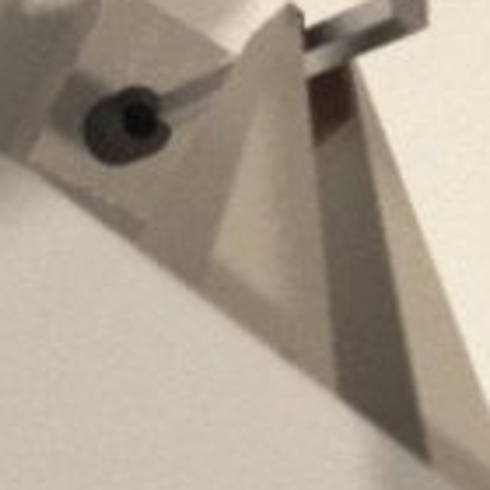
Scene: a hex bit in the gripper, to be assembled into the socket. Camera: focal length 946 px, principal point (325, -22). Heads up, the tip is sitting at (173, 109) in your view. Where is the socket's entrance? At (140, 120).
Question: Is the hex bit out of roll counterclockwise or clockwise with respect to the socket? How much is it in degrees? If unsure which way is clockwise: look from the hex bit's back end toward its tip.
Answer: clockwise, 10°
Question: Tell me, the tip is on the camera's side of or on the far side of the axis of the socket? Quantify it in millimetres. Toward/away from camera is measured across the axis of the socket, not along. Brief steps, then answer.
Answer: Tip at (173, 109), socket at (140, 120)
Gap along the axis ≈ 8.6 mm
Pushed straight in, it lands at (154, 117)
Its miss has a component of 14.3 px away from the camera
Scale that way ≈ 4.15 px/mm
Offset = 14.3 / 4.15 = 3.4 mm
Answer: far side, 3.4 mm
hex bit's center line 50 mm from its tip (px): (317, 47)
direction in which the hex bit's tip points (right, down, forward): [-0.61, 0.31, 0.73]
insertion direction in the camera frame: [-0.61, 0.31, 0.73]
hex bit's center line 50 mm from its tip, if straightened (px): (317, 46)
